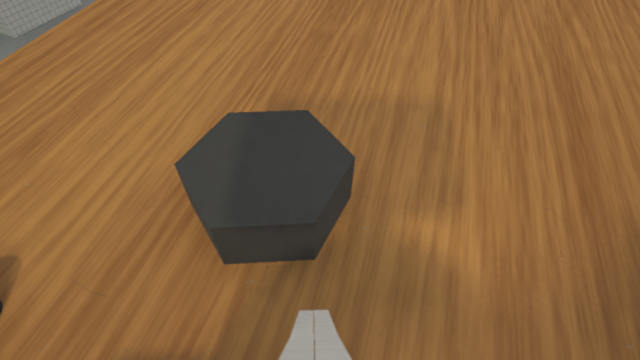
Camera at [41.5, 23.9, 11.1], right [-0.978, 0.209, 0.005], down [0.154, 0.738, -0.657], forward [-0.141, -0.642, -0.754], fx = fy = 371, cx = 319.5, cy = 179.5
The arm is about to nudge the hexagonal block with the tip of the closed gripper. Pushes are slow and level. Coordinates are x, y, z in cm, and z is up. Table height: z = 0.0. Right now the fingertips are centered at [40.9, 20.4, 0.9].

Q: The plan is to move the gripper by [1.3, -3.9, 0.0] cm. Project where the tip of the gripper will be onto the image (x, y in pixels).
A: [251, 221]

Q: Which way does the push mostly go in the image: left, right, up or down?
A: up

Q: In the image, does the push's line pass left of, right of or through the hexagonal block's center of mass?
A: Left of it

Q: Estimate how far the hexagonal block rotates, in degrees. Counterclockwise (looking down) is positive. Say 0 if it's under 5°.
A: -11

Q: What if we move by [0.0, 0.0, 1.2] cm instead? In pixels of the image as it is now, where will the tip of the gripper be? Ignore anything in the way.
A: [313, 312]
